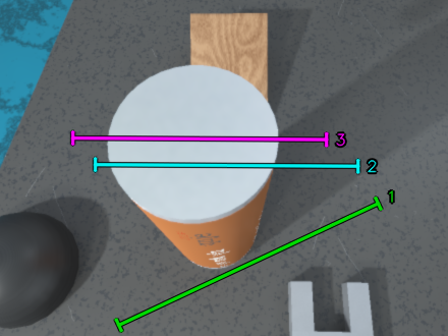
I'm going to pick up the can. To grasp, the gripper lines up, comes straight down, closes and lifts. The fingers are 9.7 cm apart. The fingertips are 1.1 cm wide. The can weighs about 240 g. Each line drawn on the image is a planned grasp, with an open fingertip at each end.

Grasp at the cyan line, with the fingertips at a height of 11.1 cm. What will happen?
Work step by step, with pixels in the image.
Open fingertips: (95, 164) and (358, 166)
Way in: clear.
The fingers overlap it by 2.3 cm from their tips.
Width at the pads: 5.3 cm
Once gripped, the pads press on it about 5° from head-on.
Weight: about 240 g
Center of mass: (208, 197), 0.2 cm horizontally from the middle of where it's gripped
The pads can hold that.
Answer: It's held firmly, and lifts cleanly.
